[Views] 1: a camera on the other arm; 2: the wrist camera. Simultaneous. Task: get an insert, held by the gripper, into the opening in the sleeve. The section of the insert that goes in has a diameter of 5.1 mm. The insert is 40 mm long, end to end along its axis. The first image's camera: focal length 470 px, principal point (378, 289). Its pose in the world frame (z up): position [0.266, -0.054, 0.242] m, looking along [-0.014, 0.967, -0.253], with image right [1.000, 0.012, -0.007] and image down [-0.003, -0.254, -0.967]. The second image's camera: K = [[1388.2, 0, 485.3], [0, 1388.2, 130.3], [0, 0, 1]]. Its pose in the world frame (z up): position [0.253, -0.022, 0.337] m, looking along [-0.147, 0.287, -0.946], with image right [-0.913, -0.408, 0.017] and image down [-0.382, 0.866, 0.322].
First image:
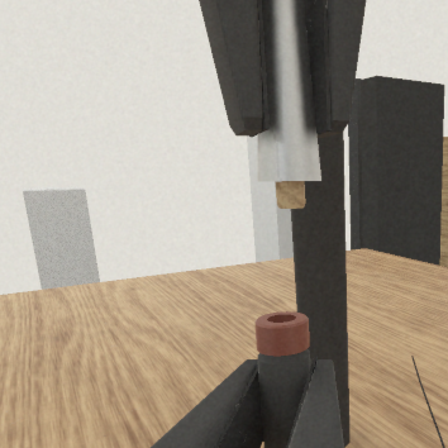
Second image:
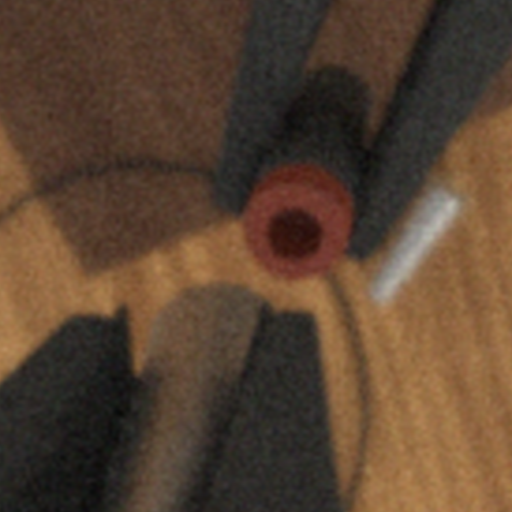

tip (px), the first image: (291, 207)
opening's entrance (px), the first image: (281, 318)
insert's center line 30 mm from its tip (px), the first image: (281, 24)
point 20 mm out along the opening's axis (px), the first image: (275, 213)
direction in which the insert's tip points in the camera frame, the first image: [0.01, 0.97, 0.23]
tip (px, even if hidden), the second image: (232, 318)
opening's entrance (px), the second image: (294, 234)
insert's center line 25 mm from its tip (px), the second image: (169, 501)
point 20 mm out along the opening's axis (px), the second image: (266, 335)
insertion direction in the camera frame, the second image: [-0.01, -0.34, 0.94]
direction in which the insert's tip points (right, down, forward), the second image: [-0.01, -0.34, 0.94]
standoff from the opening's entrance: 21.0 mm
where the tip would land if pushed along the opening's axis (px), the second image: (267, 214)
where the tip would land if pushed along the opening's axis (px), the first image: (297, 319)

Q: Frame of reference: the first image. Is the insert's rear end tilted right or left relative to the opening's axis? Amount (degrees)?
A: 0°

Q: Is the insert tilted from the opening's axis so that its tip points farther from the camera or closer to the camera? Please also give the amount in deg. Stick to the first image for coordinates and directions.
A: 0°

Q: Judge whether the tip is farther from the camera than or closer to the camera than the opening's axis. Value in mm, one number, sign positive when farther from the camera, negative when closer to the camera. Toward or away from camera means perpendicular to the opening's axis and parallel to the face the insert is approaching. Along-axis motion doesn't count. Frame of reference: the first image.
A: -1.5

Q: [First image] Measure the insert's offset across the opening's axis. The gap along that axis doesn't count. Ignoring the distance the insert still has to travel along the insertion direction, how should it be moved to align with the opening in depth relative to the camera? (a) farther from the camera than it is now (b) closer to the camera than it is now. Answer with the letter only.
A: a

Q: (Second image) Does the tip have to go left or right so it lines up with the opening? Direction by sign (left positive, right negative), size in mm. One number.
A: -3.0

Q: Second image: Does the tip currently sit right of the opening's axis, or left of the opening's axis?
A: left
